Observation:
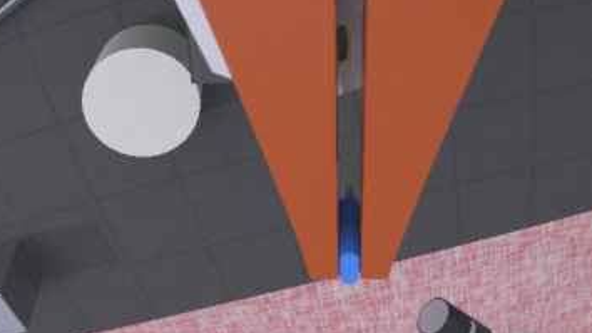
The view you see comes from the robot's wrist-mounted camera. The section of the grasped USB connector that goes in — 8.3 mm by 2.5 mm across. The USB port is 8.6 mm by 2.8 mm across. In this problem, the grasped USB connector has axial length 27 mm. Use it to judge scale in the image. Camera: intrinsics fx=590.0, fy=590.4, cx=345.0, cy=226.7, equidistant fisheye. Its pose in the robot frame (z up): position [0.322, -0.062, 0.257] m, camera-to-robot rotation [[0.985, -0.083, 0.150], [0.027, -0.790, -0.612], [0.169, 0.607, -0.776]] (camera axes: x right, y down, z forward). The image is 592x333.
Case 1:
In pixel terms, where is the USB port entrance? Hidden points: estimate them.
[341, 43]
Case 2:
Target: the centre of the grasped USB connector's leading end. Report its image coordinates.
[348, 198]
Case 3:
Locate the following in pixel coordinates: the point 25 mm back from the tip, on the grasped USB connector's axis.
[349, 263]
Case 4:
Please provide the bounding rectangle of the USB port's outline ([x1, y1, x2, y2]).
[334, 25, 347, 60]
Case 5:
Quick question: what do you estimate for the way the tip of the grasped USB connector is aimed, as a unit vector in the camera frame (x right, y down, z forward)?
[0.00, -0.61, 0.79]
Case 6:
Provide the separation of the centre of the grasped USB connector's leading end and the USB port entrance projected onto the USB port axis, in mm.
3.2 mm
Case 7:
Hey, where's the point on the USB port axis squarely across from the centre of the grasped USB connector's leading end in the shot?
[341, 48]
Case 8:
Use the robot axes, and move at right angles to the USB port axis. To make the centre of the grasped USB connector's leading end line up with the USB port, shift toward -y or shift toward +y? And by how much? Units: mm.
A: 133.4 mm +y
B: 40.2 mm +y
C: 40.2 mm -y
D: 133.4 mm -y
B
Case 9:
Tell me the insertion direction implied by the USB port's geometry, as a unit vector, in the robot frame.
[0.17, 0.00, -0.99]
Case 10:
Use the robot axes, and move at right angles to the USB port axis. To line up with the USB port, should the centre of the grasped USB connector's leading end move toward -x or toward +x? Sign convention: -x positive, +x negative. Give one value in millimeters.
2.9
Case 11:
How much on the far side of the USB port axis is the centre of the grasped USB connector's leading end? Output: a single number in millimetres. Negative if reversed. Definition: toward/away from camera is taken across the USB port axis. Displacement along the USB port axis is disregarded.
40.3
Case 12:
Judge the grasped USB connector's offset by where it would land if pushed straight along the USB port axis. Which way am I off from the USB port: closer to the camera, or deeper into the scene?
Deeper into the scene.
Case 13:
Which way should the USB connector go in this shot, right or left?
It should go left.
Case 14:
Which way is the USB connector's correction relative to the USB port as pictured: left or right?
Left
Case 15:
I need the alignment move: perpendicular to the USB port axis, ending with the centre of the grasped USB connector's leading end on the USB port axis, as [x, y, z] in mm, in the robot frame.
[-2.9, 40.2, -0.5]
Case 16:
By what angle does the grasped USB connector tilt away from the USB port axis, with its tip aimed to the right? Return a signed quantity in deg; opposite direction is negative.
0
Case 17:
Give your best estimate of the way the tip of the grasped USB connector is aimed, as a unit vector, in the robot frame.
[0.17, 0.00, -0.99]
